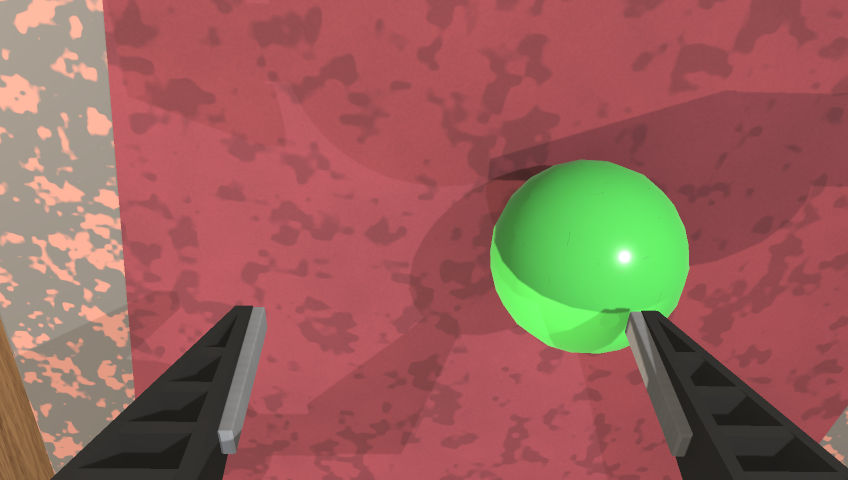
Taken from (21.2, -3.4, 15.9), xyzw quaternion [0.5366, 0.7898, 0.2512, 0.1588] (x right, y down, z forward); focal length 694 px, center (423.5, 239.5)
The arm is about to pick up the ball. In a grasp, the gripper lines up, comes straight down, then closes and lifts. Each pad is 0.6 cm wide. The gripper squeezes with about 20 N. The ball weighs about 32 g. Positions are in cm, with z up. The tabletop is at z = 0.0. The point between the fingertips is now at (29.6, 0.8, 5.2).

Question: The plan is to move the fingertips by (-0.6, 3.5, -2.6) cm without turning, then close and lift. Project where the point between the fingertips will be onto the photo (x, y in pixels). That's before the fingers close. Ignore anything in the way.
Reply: (585, 270)

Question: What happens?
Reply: It's held firmly, and lifts cleanly.

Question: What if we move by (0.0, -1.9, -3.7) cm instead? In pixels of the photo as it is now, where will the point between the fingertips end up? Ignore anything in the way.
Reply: (369, 197)

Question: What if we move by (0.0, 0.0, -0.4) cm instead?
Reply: (447, 306)

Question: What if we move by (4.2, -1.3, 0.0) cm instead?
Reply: (324, 432)

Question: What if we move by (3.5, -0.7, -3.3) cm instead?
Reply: (367, 322)

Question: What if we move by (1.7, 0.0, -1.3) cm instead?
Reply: (416, 335)

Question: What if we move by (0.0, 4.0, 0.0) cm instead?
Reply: (617, 368)

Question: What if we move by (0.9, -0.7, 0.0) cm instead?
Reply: (399, 341)
